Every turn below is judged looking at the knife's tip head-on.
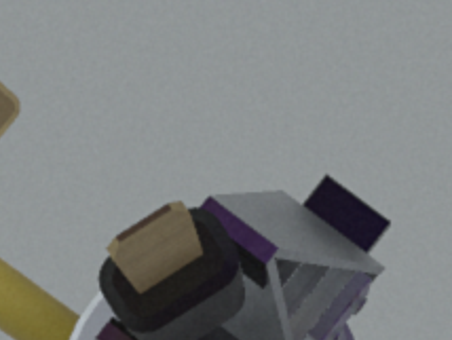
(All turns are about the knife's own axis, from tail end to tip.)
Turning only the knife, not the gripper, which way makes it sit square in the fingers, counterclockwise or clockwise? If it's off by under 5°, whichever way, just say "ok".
counterclockwise
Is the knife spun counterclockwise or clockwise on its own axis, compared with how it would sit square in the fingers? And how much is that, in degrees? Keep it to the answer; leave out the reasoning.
clockwise, 20°
